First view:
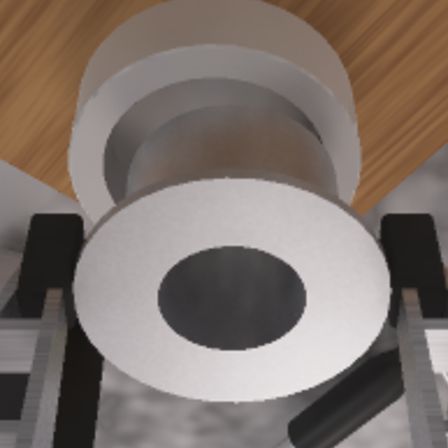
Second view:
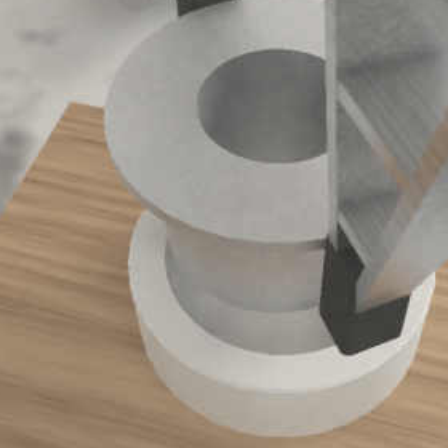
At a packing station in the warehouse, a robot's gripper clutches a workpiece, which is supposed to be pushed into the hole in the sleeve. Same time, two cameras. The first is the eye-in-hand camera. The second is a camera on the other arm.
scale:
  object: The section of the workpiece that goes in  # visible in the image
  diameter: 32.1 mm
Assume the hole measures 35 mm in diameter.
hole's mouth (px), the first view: (214, 170)
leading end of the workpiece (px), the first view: (232, 189)
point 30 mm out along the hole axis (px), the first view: (212, 309)
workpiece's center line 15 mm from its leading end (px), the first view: (232, 257)
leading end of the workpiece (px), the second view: (275, 218)
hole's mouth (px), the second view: (281, 250)
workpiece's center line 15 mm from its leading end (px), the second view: (277, 149)
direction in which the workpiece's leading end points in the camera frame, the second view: [0.01, 0.64, 0.77]
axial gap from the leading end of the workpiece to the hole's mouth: 4.4 mm
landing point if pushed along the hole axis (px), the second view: (275, 236)
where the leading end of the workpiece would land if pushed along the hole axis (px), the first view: (232, 171)
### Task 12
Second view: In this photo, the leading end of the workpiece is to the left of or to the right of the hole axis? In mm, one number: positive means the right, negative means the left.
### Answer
-1.0
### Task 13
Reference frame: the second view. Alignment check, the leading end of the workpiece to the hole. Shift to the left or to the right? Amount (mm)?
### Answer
1.0 mm right
